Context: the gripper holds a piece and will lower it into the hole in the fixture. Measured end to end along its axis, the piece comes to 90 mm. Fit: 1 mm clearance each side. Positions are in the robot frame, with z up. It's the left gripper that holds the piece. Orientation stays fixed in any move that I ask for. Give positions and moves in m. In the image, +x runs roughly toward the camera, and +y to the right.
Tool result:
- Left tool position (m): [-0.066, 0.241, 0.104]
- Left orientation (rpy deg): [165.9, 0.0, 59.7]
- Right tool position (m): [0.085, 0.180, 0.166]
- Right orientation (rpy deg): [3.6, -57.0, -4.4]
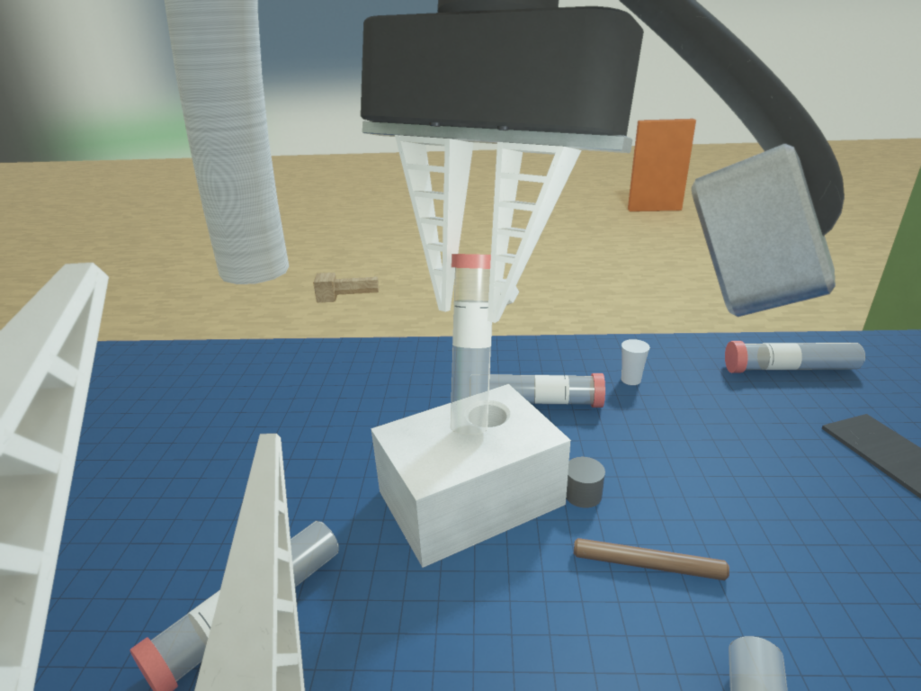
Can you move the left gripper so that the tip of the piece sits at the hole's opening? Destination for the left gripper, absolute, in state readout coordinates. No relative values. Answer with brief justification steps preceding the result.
Now at [-0.066, 0.241, 0.104]
Move by [-0.019, 0.011, -0.003]
x: -0.066 - 0.019 = -0.085
y: 0.241 + 0.011 = 0.252
z: 0.104 - 0.003 = 0.101
So: [-0.085, 0.252, 0.101]

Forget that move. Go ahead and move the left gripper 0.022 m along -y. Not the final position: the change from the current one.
[0.000, -0.022, 0.000]

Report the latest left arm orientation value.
[165.9, 0.0, 59.7]
